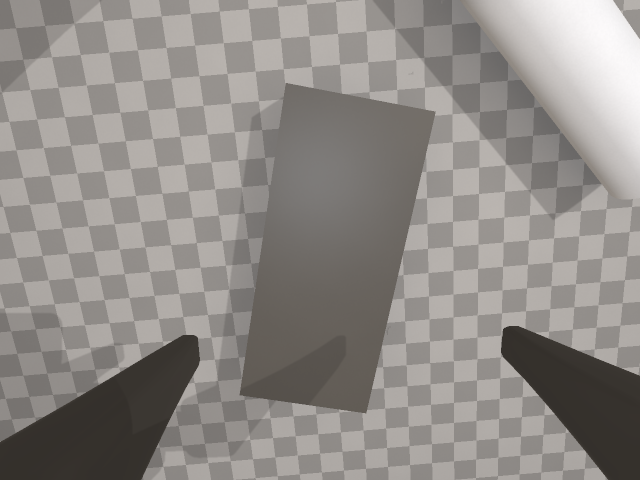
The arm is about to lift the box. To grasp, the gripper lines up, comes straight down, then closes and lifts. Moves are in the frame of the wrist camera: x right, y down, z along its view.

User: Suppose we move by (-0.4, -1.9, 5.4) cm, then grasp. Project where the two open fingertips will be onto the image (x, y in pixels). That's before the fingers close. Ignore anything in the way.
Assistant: (230, 267) and (433, 262)

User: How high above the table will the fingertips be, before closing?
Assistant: 2.5 cm

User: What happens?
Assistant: The fingers miss it, and close on air.

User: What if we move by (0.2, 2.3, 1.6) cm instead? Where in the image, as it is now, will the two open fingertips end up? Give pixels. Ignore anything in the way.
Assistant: (219, 406) and (483, 398)

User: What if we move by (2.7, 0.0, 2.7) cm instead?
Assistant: (298, 327) and (540, 320)

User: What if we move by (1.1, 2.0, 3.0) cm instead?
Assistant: (256, 380) and (493, 373)

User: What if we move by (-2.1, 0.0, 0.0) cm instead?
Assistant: (125, 349) and (429, 340)

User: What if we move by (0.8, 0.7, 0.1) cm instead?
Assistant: (228, 372) and (528, 363)
